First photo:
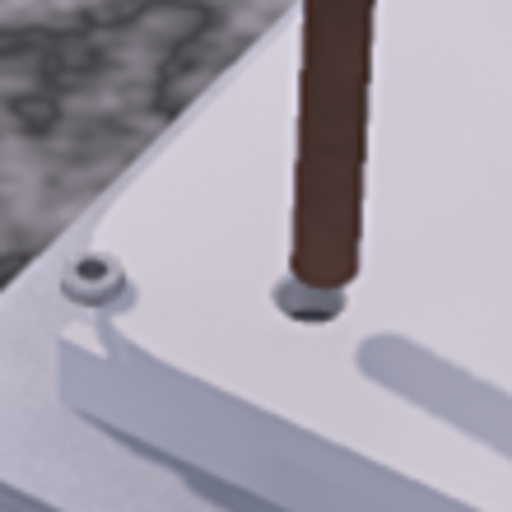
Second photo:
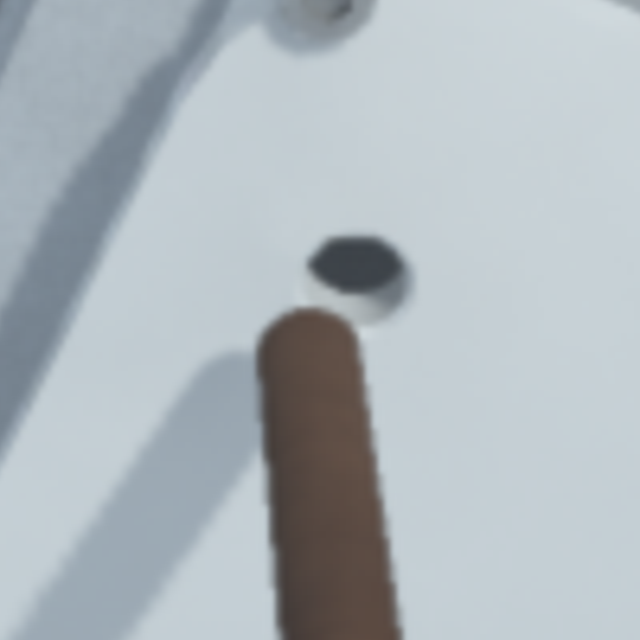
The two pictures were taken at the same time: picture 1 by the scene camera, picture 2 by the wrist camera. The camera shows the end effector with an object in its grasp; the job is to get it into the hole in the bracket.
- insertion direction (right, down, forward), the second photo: [0.05, -0.36, 0.93]
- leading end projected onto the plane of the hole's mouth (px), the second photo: (309, 304)
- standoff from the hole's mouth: 7.1 mm
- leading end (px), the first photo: (324, 267)
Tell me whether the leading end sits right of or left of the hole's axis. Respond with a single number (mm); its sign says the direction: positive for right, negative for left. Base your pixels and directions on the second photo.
-3.3
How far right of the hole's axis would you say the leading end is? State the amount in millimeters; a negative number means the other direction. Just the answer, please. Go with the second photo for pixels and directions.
-3.3
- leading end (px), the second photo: (308, 352)
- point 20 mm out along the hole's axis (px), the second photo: (356, 431)
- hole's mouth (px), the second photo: (355, 285)
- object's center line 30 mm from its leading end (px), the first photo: (337, 32)
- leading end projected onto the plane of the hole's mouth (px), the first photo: (322, 317)
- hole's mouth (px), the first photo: (312, 294)
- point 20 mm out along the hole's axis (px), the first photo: (316, 150)
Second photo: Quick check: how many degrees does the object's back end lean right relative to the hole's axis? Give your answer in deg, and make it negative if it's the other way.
4.0
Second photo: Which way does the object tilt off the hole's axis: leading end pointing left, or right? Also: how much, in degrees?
left, 4.0°
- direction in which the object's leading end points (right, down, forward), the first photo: [-0.02, 0.86, 0.50]
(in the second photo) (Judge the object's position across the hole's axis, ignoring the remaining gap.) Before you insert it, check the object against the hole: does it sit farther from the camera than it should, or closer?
Farther
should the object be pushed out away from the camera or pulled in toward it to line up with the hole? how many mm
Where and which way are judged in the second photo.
pulled in toward the camera, 1.5 mm
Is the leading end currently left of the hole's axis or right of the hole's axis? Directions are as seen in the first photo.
right
